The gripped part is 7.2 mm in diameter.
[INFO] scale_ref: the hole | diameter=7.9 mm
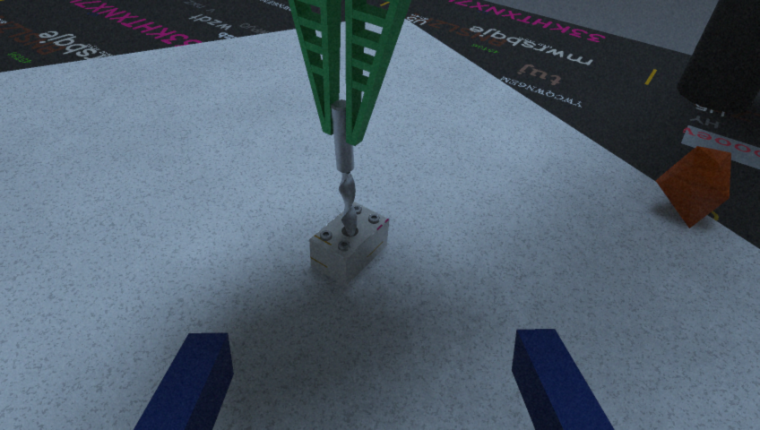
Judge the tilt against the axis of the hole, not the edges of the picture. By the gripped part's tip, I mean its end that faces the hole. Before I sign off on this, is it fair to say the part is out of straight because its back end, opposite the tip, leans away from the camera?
No
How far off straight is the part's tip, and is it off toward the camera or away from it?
3°, away from the camera
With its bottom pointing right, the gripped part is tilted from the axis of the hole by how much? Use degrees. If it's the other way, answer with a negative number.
4
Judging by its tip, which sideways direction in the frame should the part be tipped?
Left
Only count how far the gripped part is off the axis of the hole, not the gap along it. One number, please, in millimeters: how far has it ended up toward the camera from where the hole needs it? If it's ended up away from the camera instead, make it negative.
+3.5 mm
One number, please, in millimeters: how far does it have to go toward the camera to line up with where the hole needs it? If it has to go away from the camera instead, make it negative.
-3.5 mm
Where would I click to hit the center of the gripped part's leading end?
(350,230)
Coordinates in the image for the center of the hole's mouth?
(349,230)
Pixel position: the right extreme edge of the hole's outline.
(358,231)
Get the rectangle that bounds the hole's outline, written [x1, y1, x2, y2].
[341, 225, 358, 236]
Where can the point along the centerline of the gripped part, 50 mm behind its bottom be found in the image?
(343,140)
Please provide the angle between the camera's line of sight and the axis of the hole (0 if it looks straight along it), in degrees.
46°
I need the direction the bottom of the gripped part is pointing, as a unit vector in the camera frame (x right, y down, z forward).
[0.01, 0.71, 0.70]
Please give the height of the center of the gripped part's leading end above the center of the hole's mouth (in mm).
3.3 mm
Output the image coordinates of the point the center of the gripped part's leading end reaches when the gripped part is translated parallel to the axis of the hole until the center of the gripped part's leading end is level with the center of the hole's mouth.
(349,236)
